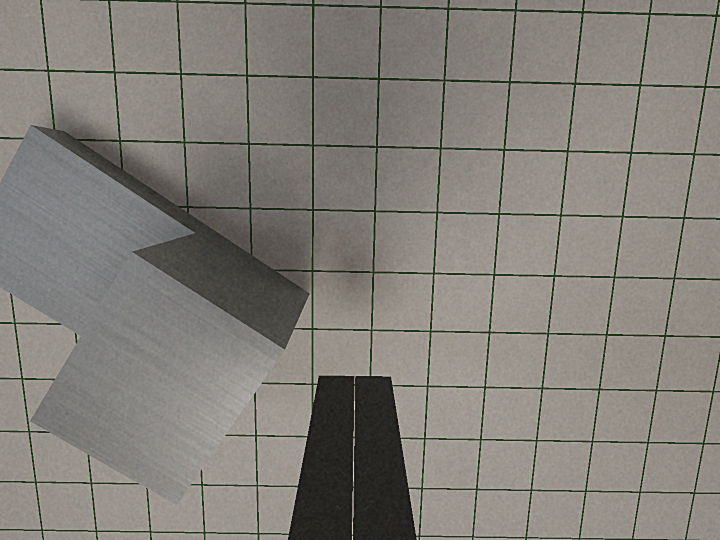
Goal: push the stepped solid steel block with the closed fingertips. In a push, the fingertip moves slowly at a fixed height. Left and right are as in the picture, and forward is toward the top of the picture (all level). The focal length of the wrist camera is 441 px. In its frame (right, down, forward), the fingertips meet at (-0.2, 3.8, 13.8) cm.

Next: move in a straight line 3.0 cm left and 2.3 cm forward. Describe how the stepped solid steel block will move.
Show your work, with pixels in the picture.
The push goes from (354, 391) to (254, 320).
In the picture, it goes mostly left.
The center of mass is at (164, 314). Projected to the push's height, it's at (136, 333).
The push's line passes above the center of mass.
Pushing left, above the center of mass, turns it counterclockwise.
Answer: It slides, and turns counterclockwise by about 15° (seen from above).

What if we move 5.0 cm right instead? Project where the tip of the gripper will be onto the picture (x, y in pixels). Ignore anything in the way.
(515, 390)

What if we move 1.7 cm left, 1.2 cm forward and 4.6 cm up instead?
(269, 440)
